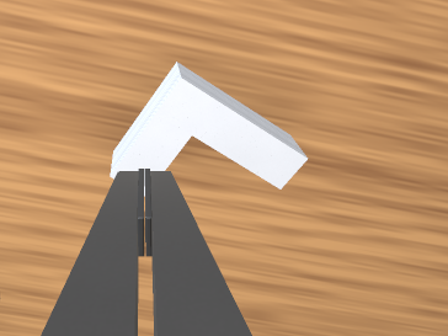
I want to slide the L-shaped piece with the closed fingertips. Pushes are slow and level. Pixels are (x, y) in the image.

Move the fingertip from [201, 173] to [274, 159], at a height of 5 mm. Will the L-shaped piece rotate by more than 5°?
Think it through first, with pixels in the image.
In the image, it goes mostly right.
The center of mass is at [200, 131]. Projected to the push's height, it's at [198, 125].
The push's line passes below the center of mass.
Pushing right, below the center of mass, turns it counterclockwise.
Answer: Yes.
